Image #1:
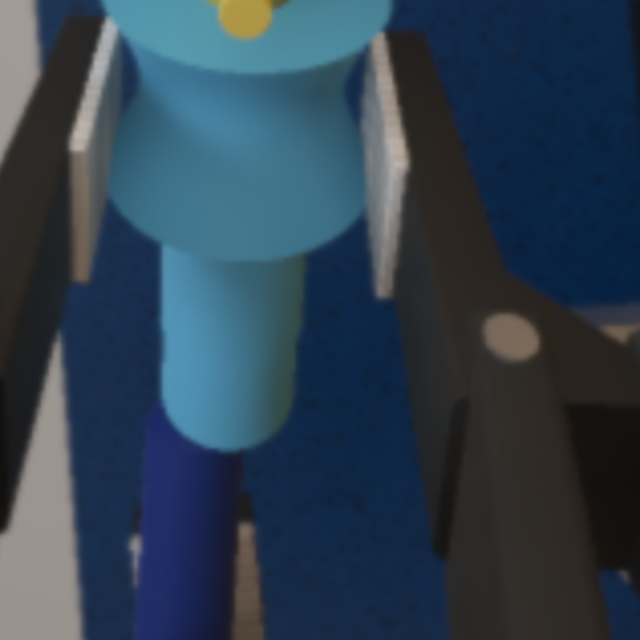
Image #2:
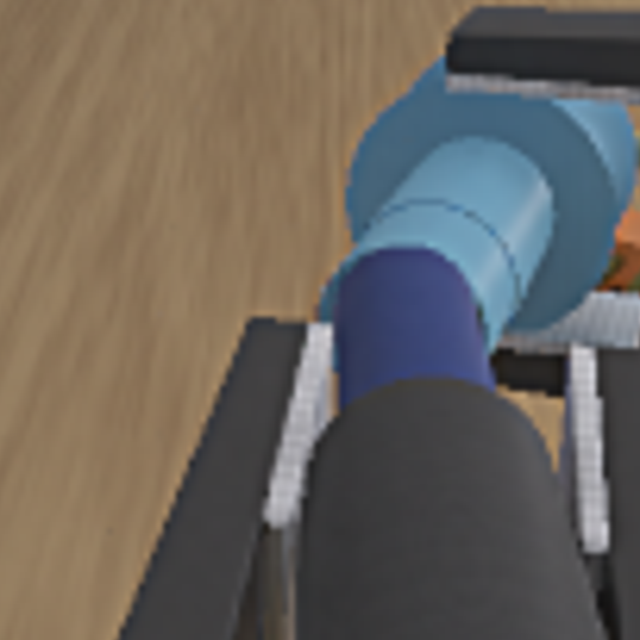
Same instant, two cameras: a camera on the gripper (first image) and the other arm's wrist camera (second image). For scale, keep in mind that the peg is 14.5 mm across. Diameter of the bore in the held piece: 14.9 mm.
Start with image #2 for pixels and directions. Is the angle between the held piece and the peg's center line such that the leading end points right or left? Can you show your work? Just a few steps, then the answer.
Leading end at (401, 331)
50 mm back along its center line: (492, 188)
If it were straight, that would be at (383, 186)
The difference has a component of 107.6 px right
At about 7.26 px/mm, that's 107.6 / 7.26 = 14.8 mm
Its back end leans asin(14.8 / 50) = 17° that way, so its leading end points left
Answer: left
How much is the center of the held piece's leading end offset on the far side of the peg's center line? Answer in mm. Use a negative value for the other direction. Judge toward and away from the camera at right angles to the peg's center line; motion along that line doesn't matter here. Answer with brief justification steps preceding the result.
Image #2: leading end at (401, 331), peg at (403, 303)
Image #1: leading end at (227, 390), peg at (196, 407)
Let g be the gap along the axis, d the offset away from image #2's camera, and s the offset to the right in image #2
s ≈ -0.5 mm
In image #2 it looks -2.9 mm out along the axis: 0.38 g - 0.93 d = -2.9
In image #1 it looks 2.3 mm out along the axis: 0.84 g - 0.09 d - 0.53 s = 2.3
Solving: g = 2.9 mm, d = 4.3 mm
Answer: 4.3
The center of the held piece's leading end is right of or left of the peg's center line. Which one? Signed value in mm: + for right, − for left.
-0.5
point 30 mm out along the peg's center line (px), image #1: (208, 202)
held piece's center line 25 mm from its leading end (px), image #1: (234, 251)
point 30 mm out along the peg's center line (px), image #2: (390, 210)
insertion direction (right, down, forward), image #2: [0.09, 0.17, -0.98]
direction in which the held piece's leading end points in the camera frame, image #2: [-0.21, 0.17, -0.96]
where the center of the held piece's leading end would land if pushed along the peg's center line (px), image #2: (402, 342)
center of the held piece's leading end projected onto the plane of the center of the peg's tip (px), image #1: (226, 410)
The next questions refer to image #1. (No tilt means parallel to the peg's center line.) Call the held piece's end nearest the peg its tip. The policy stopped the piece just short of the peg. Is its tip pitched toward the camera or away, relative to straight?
Its tip is pitched away from the camera.
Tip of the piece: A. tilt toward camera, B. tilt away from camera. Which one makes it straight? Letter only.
A
